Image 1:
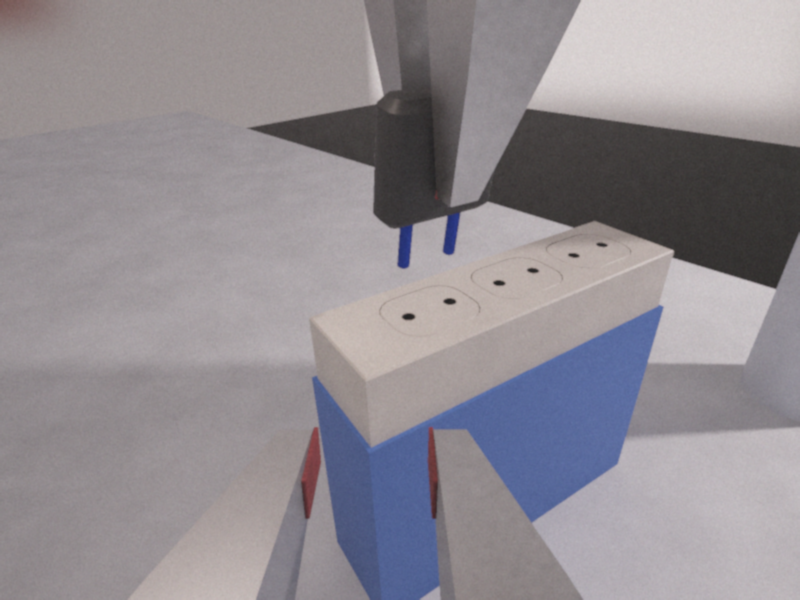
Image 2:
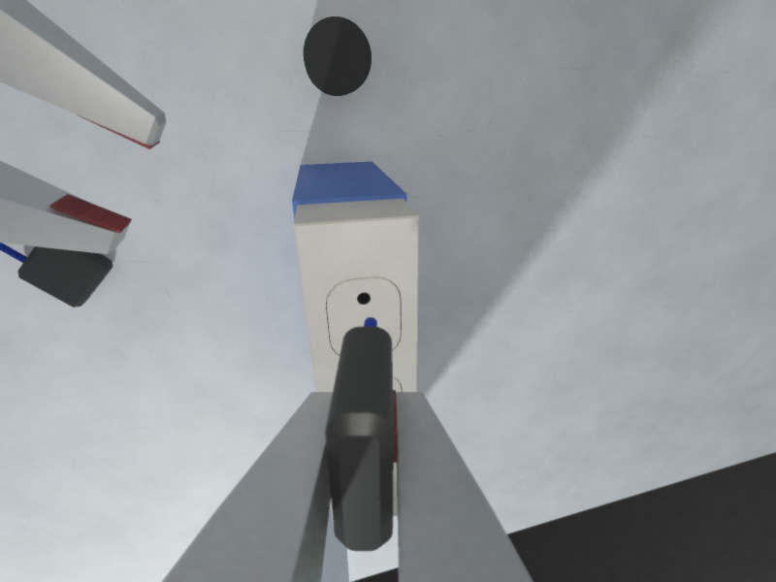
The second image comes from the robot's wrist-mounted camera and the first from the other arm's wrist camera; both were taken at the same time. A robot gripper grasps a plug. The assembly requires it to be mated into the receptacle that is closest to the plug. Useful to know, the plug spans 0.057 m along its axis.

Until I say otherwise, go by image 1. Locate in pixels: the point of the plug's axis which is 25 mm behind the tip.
[433, 194]
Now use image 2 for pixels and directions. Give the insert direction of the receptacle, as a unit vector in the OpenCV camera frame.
[-0.17, -0.42, 0.89]
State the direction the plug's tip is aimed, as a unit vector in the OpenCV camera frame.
[0.00, -0.43, 0.90]
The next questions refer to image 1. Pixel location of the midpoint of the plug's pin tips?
[426, 259]
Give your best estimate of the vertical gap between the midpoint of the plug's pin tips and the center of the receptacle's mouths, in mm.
21 mm
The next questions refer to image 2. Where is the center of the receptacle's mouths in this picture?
[365, 320]
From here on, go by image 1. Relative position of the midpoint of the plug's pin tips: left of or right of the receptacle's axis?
left
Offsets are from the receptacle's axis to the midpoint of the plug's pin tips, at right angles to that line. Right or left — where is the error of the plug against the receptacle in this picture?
Left
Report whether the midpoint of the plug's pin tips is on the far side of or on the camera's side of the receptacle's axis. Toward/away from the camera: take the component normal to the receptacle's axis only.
camera's side
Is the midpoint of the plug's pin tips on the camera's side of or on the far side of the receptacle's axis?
camera's side
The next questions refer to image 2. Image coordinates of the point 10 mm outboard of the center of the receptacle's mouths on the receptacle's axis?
[368, 333]
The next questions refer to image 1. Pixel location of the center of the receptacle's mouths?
[429, 308]
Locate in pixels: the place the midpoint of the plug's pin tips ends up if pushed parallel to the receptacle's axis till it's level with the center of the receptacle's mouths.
[426, 310]
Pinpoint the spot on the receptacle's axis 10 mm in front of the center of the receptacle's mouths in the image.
[429, 285]
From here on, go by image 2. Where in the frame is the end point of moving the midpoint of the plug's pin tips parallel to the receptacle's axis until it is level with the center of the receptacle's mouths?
[364, 316]
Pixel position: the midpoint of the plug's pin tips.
[371, 346]
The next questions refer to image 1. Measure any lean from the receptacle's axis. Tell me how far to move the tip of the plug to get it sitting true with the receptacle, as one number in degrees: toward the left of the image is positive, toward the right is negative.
-5.5°
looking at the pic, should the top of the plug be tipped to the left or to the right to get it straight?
left
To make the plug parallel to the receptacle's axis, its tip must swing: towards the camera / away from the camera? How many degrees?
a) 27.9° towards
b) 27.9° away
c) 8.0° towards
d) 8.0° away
c
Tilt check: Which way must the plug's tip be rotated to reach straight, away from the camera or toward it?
The tip must be rotated 8.0° toward the camera.
